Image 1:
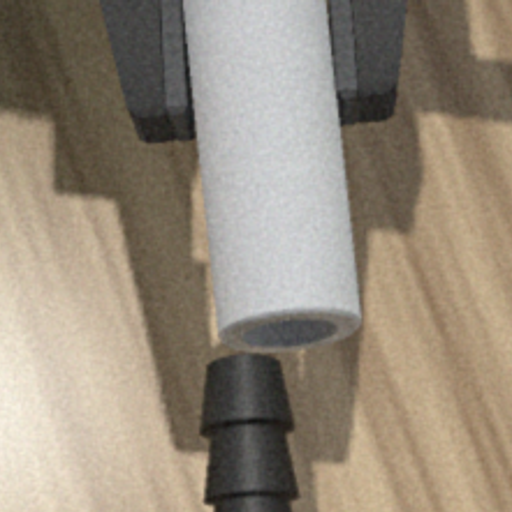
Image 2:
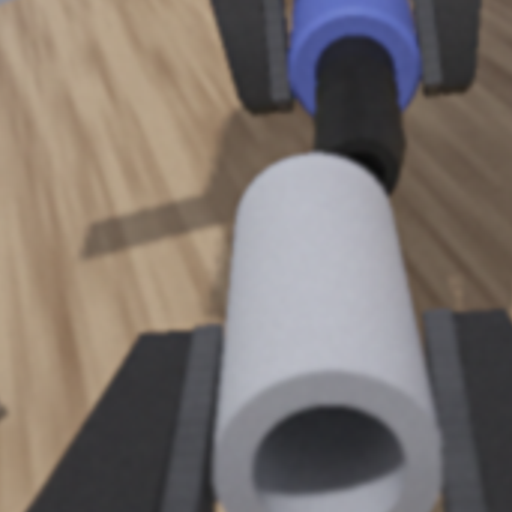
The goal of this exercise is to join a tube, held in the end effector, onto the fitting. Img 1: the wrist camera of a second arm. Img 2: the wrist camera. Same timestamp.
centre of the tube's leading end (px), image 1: (290, 333)
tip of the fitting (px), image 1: (243, 366)
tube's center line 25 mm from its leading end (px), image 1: (258, 39)
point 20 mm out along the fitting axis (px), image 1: (228, 130)
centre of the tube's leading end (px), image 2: (314, 227)
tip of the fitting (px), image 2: (361, 173)
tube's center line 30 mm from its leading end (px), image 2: (328, 446)
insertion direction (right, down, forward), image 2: [-0.04, -0.46, 0.89]
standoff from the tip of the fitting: 0.33 cm
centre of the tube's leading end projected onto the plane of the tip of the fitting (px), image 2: (315, 207)
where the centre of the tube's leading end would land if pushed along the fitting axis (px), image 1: (292, 372)
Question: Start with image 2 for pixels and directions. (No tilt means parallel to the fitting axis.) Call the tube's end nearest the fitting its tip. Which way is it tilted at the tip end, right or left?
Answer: left
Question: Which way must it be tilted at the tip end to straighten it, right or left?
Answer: right
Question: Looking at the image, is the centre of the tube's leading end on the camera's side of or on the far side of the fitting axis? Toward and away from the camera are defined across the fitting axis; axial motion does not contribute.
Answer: far side
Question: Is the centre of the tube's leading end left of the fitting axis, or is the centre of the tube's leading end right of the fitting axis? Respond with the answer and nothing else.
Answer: left
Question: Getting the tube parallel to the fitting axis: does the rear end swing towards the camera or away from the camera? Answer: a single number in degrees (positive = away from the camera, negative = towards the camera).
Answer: 4.6
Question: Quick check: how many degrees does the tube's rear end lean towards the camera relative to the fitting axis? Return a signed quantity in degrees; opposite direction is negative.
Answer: 4.6
